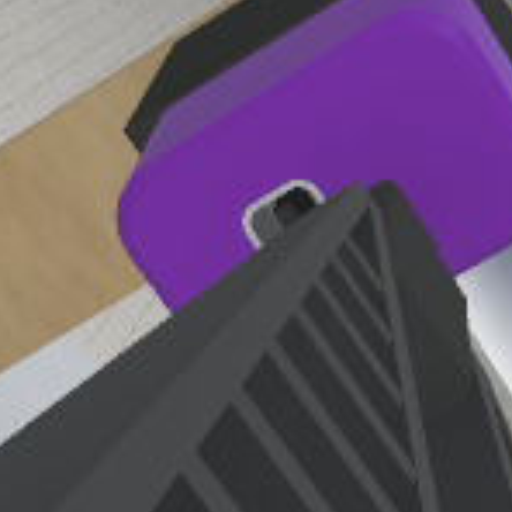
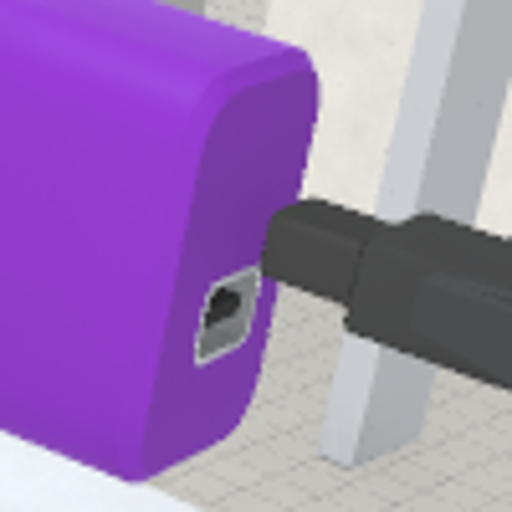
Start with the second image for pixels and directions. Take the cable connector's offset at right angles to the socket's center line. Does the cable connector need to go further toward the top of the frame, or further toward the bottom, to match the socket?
Further toward the bottom

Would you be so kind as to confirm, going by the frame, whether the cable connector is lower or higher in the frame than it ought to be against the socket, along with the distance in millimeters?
Higher, 10.1 mm

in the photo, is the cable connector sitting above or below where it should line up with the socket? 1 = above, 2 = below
1
